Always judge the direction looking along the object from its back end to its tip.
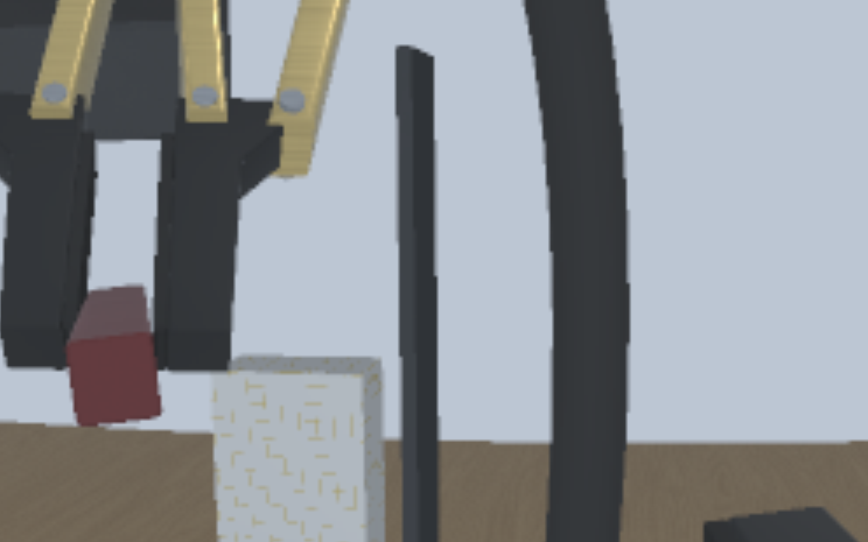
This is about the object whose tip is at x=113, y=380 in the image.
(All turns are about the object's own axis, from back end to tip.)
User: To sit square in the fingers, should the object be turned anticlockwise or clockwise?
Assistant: Anticlockwise
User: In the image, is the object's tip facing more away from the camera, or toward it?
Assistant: Toward
